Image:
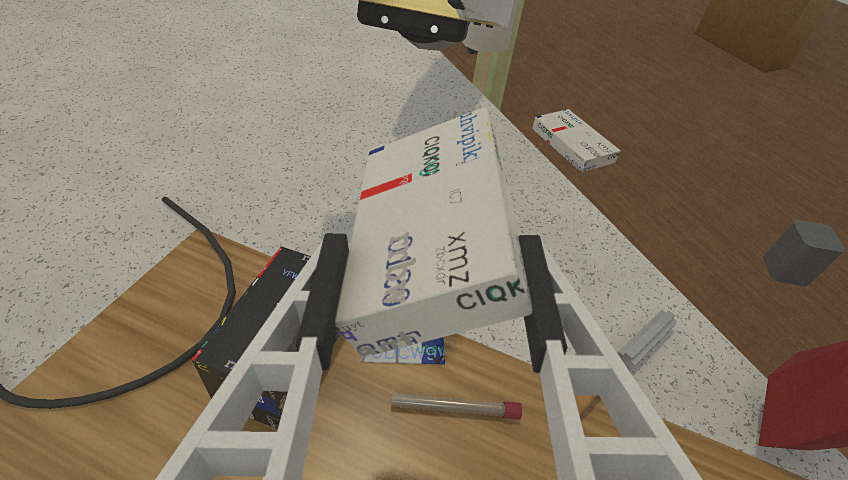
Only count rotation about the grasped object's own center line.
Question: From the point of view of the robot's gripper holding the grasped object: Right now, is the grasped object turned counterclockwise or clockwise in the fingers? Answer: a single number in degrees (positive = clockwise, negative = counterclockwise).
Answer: -23
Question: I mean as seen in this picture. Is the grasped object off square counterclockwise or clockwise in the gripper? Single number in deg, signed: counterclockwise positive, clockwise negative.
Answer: 23
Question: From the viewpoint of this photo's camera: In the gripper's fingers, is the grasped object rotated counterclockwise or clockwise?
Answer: counterclockwise
